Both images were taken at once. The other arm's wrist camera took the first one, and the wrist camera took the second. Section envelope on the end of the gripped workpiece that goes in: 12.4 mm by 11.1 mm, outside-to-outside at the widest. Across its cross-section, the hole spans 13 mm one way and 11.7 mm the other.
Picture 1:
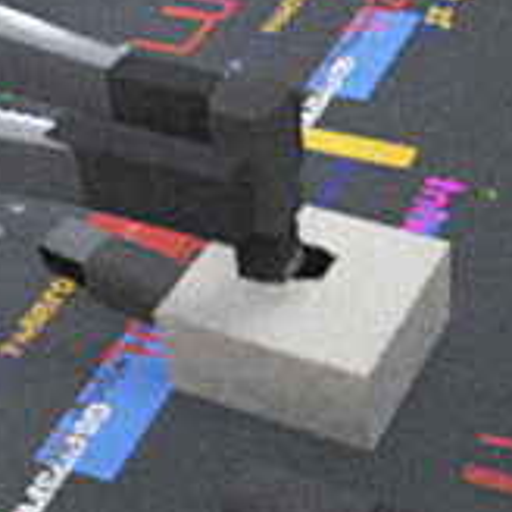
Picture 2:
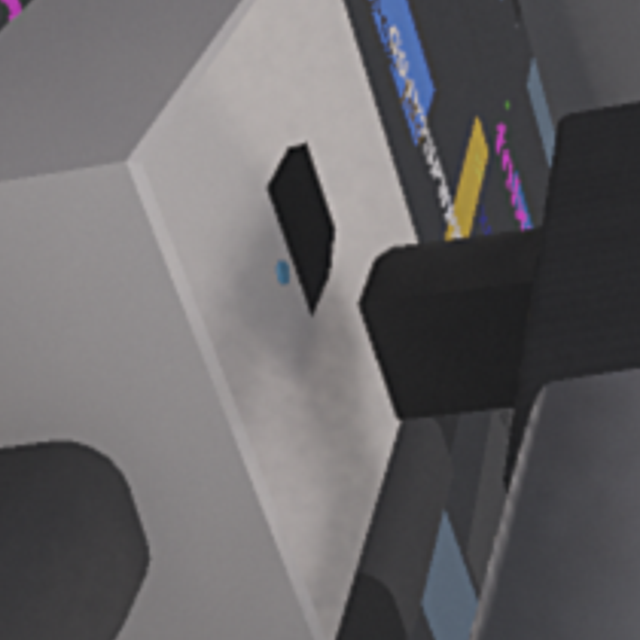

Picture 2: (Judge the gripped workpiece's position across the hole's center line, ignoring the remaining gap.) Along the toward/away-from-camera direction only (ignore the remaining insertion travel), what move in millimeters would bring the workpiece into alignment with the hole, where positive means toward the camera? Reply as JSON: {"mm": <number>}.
{"mm": 1.7}
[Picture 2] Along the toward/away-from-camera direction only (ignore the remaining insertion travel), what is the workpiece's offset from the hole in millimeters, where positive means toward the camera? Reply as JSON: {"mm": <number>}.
{"mm": -1.7}
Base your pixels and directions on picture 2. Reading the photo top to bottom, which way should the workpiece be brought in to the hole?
Toward the top
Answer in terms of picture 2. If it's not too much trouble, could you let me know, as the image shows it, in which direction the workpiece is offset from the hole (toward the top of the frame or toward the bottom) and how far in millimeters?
Toward the bottom of the frame, 10.0 mm
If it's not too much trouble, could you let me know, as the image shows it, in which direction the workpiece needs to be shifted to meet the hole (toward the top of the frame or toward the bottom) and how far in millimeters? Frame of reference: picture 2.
Toward the top of the frame, 10.0 mm
